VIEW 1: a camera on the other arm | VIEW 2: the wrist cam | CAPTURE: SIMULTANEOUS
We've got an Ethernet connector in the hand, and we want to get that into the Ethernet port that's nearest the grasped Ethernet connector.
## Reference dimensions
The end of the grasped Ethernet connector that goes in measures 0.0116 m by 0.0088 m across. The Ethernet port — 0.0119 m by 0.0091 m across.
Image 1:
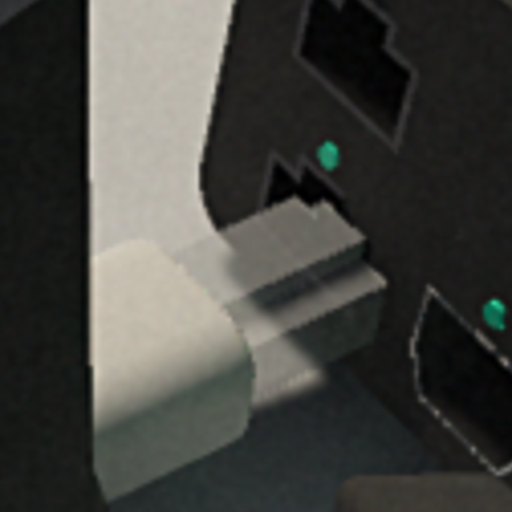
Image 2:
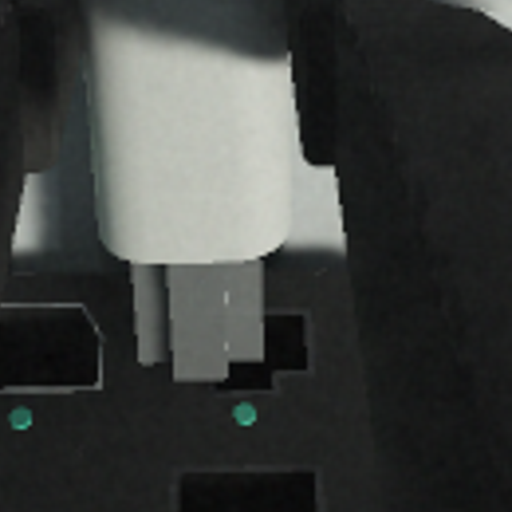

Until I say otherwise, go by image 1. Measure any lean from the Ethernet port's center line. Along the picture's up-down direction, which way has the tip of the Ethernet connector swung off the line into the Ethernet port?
Upward
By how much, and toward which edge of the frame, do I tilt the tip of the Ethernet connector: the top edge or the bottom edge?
3° toward the bottom edge
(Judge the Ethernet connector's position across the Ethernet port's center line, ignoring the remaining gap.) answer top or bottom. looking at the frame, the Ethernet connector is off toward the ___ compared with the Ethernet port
bottom
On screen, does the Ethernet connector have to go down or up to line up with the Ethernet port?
Up
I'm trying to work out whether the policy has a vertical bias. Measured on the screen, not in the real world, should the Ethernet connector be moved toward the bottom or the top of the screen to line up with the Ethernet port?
Top
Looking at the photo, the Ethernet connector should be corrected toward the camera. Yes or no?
No
